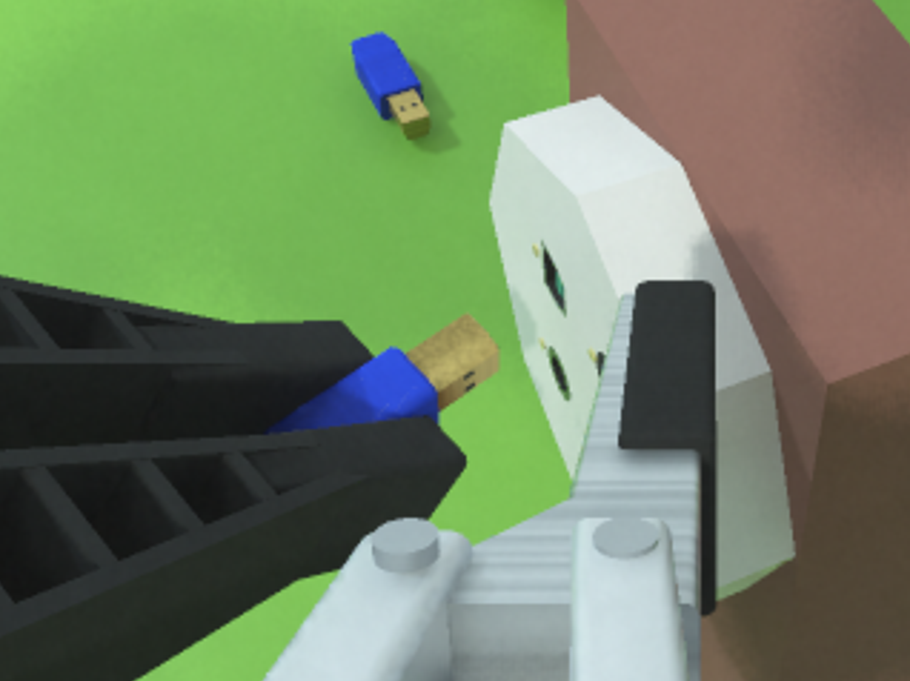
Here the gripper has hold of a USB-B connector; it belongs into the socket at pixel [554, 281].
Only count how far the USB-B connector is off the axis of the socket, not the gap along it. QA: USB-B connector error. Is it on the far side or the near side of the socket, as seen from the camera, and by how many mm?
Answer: Far side, 7 mm

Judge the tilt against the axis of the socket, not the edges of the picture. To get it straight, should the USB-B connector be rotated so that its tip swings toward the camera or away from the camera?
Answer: Toward the camera

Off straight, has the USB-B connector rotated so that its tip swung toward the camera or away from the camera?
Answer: Away from the camera

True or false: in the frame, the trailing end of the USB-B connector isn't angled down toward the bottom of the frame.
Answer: False
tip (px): (484, 343)
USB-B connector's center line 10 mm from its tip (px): (429, 380)
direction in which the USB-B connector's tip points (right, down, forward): [0.72, -0.52, 0.47]
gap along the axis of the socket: 11 mm
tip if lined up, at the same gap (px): (481, 305)
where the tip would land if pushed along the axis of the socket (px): (555, 319)
